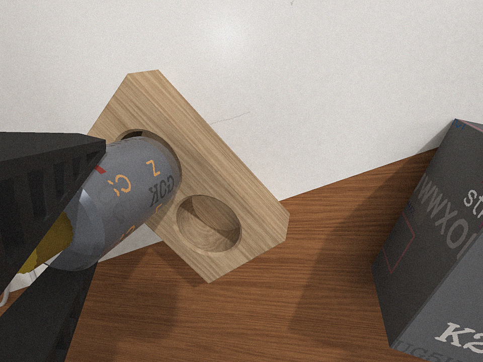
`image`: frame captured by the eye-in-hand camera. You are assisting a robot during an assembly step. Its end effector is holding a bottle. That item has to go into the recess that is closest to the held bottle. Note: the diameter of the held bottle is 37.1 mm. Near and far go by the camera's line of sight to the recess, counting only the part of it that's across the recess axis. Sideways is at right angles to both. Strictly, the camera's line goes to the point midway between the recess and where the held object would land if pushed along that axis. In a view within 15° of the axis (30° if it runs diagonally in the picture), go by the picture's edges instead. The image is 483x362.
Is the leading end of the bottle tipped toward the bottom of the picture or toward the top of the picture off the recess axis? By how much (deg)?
down, 5.1°
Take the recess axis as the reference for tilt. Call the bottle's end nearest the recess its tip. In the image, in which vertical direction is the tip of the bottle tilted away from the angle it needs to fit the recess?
Down
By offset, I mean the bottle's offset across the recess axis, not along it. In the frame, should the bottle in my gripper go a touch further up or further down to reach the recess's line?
up
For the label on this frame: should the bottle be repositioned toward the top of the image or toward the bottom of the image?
Top
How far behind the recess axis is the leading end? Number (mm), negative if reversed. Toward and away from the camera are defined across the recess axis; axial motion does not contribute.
-3.9
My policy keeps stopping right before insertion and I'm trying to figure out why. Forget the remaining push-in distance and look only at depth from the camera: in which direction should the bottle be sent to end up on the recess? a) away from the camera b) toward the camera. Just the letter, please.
a
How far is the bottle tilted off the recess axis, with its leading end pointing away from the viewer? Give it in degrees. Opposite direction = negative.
5.9
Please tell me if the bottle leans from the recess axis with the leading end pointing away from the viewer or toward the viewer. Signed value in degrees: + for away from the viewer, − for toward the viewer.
5.9
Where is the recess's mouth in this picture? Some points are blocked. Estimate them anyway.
(146, 167)
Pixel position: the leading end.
(147, 172)
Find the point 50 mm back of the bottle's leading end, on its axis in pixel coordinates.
(67, 214)
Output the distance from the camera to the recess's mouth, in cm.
15.1 cm
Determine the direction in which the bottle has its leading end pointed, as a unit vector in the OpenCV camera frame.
[0.22, -0.32, 0.92]
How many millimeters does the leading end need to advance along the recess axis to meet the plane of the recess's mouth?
5.8 mm
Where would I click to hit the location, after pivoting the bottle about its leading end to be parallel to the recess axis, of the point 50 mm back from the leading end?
(68, 230)
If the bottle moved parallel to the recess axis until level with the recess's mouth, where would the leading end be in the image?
(153, 167)
